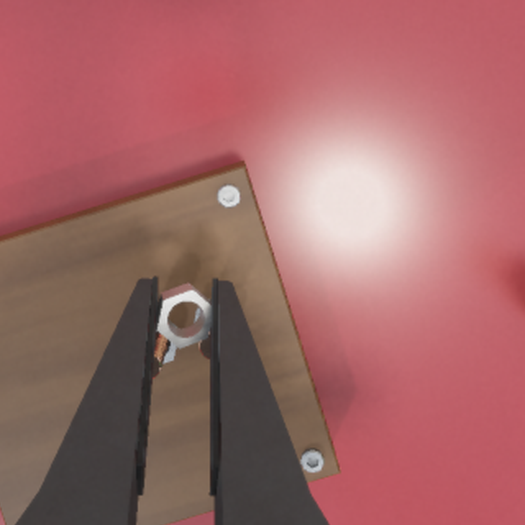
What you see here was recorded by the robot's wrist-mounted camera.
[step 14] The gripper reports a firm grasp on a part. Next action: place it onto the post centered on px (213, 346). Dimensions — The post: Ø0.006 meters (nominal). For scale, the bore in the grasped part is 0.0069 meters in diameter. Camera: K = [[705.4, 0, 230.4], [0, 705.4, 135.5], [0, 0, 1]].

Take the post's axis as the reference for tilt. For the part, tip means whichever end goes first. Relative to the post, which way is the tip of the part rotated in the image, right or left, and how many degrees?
Left, 13 degrees
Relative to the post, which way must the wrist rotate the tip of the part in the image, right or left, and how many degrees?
Right, 13 degrees
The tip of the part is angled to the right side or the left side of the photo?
It is angled to the left side.
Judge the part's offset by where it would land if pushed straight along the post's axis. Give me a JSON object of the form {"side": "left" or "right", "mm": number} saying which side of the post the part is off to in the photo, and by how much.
{"side": "left", "mm": 7.2}
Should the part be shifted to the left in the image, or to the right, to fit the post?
It should be shifted to the right.
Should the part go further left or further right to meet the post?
right
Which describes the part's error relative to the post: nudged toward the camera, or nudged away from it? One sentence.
It's nudged toward the camera.
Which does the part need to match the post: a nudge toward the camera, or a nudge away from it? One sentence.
It needs a nudge away from the camera.
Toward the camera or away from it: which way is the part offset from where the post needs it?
Toward
